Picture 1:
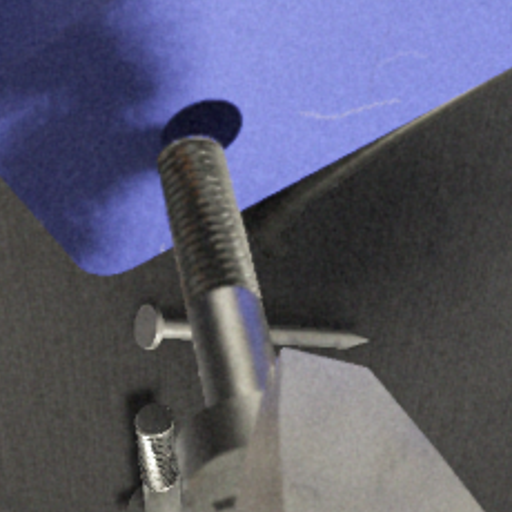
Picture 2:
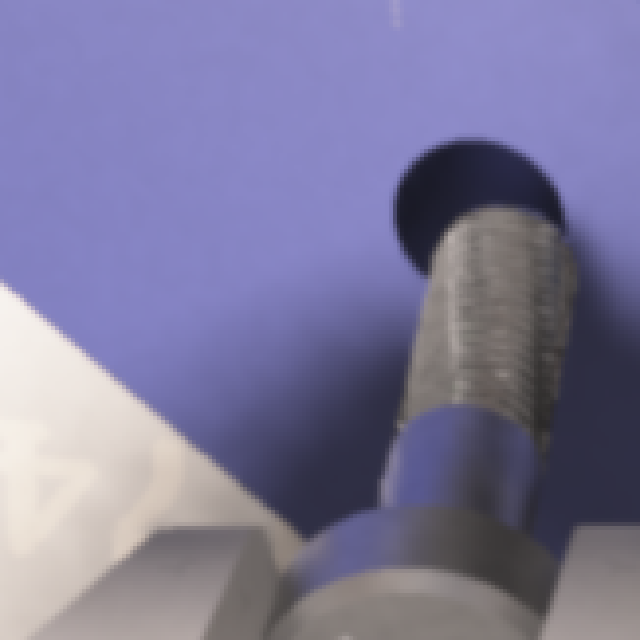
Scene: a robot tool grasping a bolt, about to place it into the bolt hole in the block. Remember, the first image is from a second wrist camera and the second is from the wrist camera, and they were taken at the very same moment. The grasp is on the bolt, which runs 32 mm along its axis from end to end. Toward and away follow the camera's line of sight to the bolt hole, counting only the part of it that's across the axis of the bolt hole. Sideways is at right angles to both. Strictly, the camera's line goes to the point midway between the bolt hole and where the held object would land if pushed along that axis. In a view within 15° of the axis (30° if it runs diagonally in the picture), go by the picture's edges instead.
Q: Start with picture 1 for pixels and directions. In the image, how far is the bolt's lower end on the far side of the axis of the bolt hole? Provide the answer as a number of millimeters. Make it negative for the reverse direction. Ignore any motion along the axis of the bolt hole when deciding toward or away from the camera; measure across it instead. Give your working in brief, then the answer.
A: Picture 1: tip at [190, 158], bolt hole at [201, 131]
Picture 2: tip at [507, 263], bolt hole at [479, 220]
Let g be the gap along the axis, d the offset away from picture 1's camera, and s the offset to the right in picture 1
s ≈ -1.8 mm
In picture 1 it looks 1.6 mm out along the axis: 0.75 g + 0.66 d + 0.01 s = 1.6
In picture 2 it looks 1.1 mm out along the axis: 0.41 g - 0.85 d - 0.34 s = 1.1
Solving: g = 1.9 mm, d = 0.3 mm
Final answer: +0.3
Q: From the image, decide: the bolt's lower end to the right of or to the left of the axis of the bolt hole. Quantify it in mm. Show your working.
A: Tip at [190, 158], bolt hole at [201, 131]
Gap along the axis ≈ 1.9 mm
Pushed straight in, it lands at [183, 142]
Its miss has a component of 21.6 px left
Scale that way ≈ 11.79 px/mm
Offset = 21.6 / 11.79 = 1.8 mm
Final answer: left, 1.8 mm
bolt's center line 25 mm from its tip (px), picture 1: [247, 408]
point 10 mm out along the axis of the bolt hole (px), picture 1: [241, 216]
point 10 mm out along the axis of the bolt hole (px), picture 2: [432, 310]
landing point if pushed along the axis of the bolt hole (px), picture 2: [515, 247]
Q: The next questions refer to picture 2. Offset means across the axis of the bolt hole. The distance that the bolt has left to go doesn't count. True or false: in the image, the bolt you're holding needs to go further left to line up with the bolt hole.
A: True
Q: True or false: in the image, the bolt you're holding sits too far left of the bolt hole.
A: False
